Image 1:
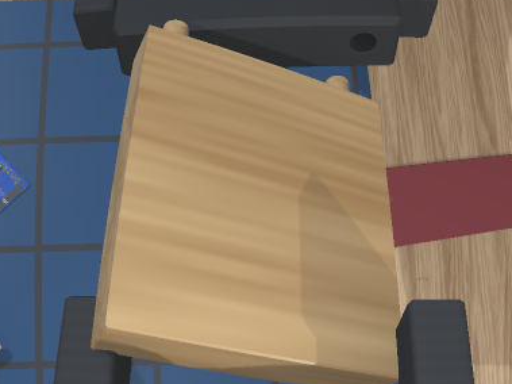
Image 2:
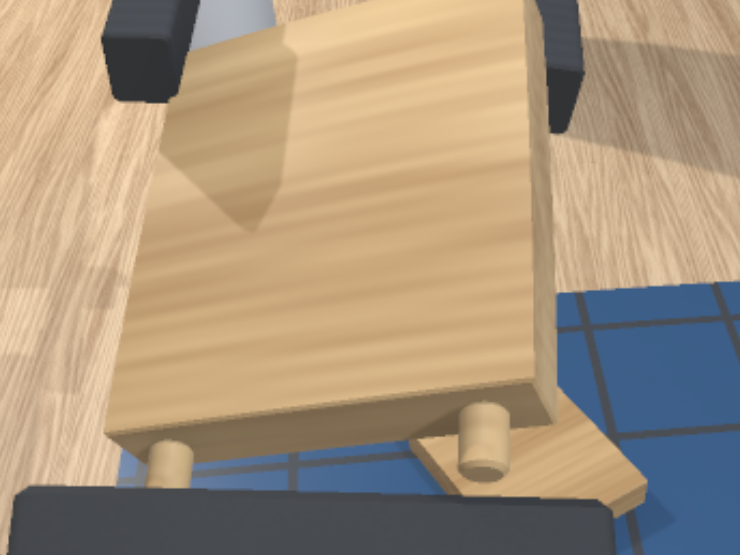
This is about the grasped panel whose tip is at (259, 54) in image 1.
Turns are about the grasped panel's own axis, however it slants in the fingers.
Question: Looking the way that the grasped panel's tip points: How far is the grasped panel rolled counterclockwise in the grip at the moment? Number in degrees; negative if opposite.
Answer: -25.3
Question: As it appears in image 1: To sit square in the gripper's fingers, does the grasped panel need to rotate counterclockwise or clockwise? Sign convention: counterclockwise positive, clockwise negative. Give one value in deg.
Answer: 25.3
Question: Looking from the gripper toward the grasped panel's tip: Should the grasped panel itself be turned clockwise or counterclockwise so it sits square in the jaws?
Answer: counterclockwise
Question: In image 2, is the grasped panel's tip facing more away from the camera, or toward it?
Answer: toward
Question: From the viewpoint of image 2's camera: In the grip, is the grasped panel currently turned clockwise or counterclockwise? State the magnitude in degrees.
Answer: counterclockwise, 25.3 deg
